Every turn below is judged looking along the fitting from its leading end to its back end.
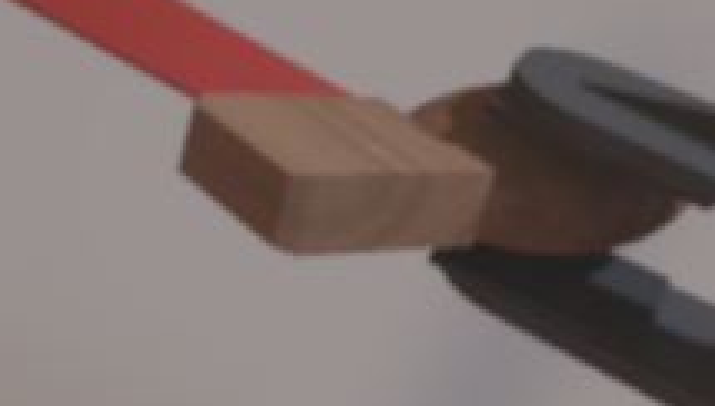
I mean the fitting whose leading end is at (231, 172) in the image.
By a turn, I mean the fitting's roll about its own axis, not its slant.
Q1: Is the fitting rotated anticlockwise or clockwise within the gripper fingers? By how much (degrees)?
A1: 6° anticlockwise
